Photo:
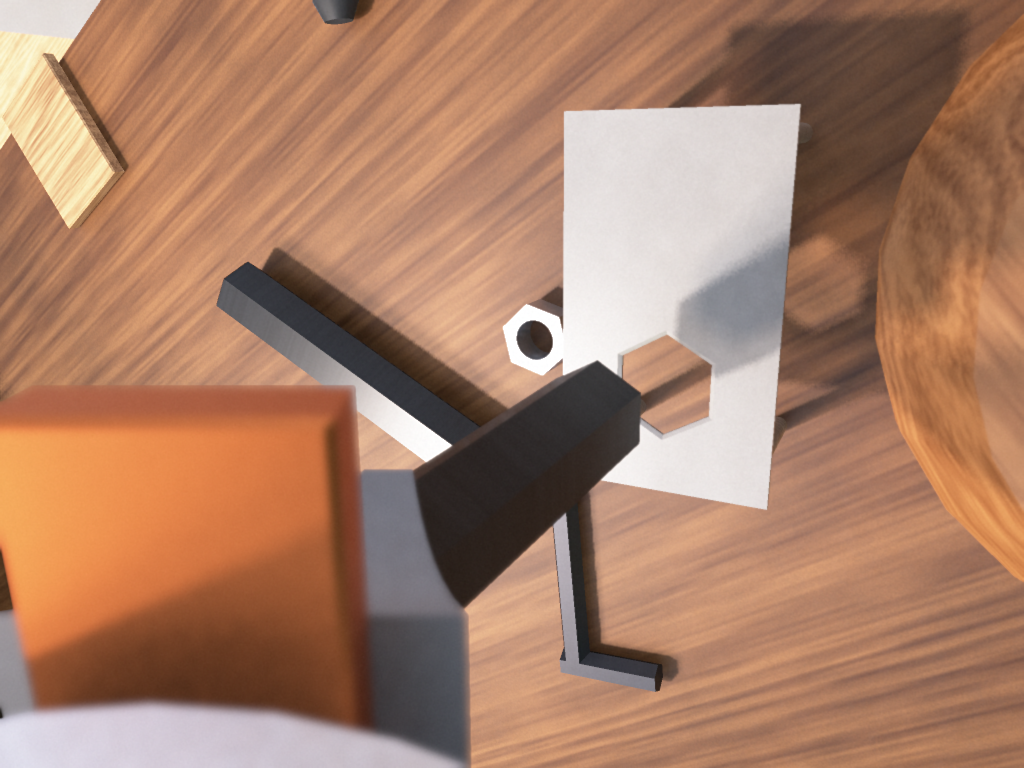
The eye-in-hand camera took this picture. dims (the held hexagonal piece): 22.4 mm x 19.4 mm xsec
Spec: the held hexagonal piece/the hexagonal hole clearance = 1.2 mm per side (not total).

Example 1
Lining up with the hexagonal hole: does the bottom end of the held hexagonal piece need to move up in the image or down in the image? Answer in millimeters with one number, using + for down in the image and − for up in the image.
2.1
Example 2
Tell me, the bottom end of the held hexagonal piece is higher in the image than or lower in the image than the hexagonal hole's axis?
higher
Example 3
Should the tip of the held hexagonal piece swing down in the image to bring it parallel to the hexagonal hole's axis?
yes
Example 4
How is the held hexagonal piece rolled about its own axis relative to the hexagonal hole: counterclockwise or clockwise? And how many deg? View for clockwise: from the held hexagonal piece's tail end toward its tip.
clockwise, 1 degree
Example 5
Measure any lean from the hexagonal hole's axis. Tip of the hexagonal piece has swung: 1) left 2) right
2
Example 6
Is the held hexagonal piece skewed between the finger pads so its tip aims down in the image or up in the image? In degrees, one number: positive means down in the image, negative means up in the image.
-4
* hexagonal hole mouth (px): (664, 386)
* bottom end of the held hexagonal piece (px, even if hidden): (599, 408)
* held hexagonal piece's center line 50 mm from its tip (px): (467, 511)
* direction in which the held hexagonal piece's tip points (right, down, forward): [0.52, -0.31, 0.80]
